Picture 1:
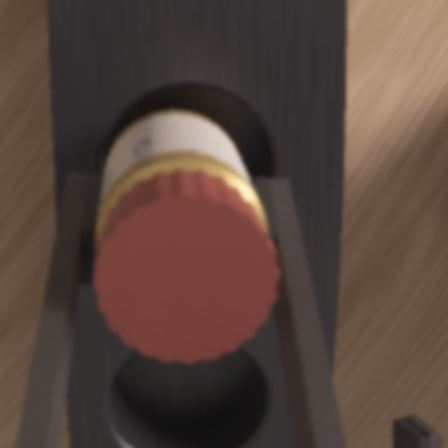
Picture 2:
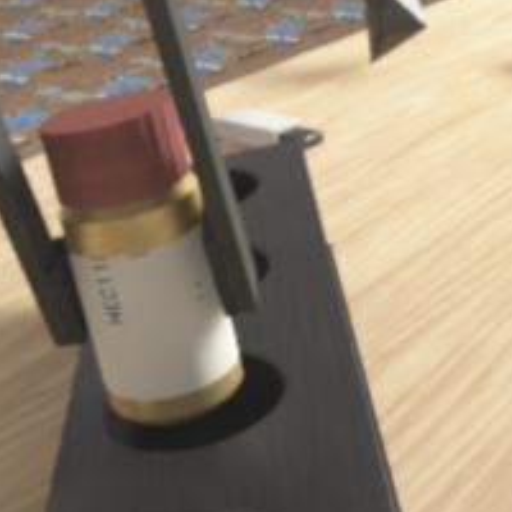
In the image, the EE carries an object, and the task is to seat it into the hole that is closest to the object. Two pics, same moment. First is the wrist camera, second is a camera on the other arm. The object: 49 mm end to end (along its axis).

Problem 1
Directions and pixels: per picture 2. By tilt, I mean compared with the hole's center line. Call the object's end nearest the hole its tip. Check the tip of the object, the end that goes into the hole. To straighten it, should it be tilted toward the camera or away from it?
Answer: Away from it
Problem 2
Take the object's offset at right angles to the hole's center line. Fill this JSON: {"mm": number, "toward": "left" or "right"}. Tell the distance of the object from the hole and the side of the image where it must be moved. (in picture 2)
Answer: {"mm": 2, "toward": "right"}
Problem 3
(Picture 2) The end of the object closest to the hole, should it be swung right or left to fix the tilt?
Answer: It should be swung right.
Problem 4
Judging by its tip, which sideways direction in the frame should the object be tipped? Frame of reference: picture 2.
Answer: Right
